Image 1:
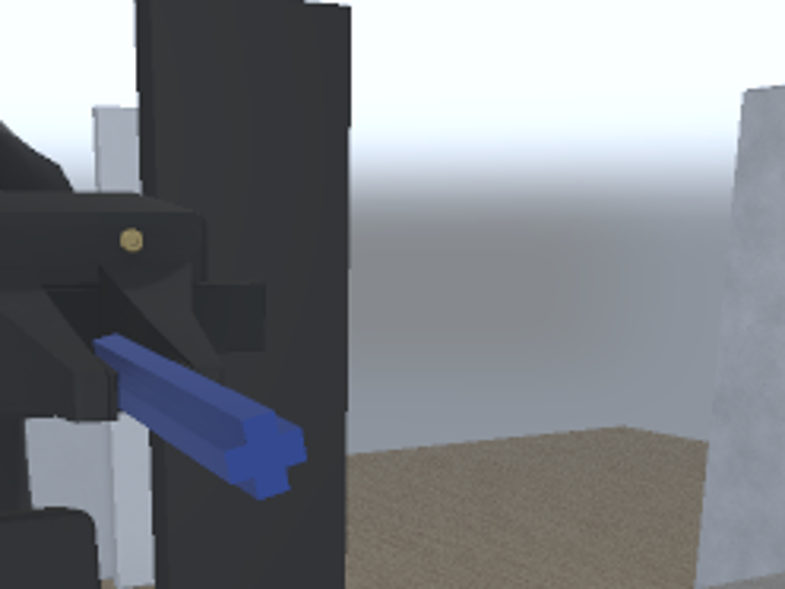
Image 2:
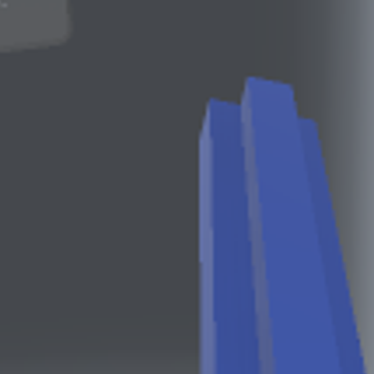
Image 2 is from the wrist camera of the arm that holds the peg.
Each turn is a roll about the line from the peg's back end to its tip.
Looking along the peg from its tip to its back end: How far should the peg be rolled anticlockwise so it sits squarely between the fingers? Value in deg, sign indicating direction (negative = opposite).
-12.7

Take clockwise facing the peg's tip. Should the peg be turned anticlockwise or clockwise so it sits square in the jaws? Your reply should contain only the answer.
Clockwise

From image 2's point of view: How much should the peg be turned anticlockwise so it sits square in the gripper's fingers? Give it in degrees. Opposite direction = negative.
+12.7

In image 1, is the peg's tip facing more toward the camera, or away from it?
Toward
